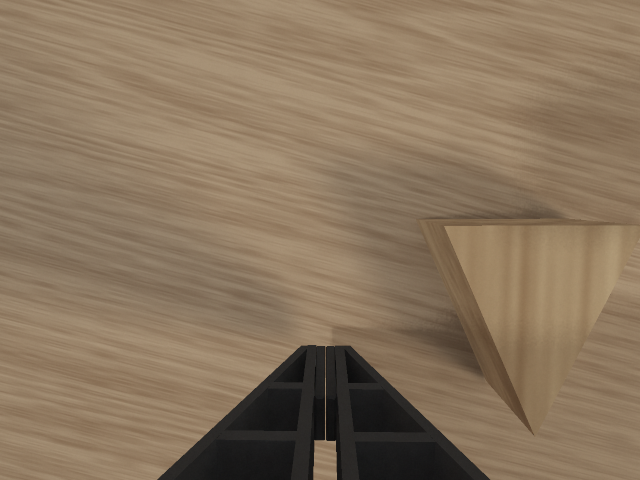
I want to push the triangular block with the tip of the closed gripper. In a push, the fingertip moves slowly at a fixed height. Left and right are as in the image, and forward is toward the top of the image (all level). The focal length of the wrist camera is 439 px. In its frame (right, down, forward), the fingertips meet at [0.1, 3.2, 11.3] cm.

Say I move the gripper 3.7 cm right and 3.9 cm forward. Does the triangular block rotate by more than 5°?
Yes
